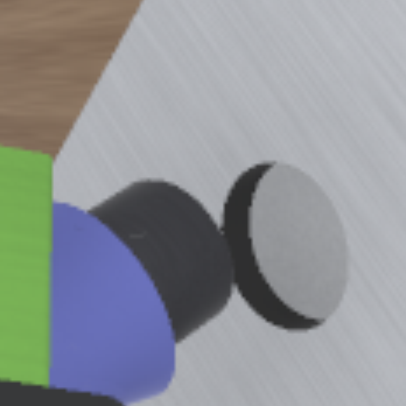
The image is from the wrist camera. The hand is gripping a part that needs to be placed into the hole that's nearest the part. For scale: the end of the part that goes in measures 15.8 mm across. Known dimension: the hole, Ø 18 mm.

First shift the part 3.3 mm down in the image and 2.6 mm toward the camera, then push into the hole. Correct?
Not yet. Swing the part's rear end 14° up in the image and 3° toward the camera, pivoting on its leading end. Then make that move, and guide it straight in.
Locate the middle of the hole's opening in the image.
[281, 247]
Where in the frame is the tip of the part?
[178, 247]
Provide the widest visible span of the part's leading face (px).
148 px
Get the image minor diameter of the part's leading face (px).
84 px
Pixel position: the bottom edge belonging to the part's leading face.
[212, 310]
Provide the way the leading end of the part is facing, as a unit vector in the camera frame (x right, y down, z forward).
[0.75, -0.51, 0.42]
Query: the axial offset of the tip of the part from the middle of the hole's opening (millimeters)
10.8 mm
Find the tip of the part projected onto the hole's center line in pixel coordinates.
[203, 273]
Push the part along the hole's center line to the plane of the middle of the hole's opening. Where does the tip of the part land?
[255, 223]
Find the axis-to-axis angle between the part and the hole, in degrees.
14°
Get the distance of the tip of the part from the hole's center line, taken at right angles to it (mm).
4.2 mm
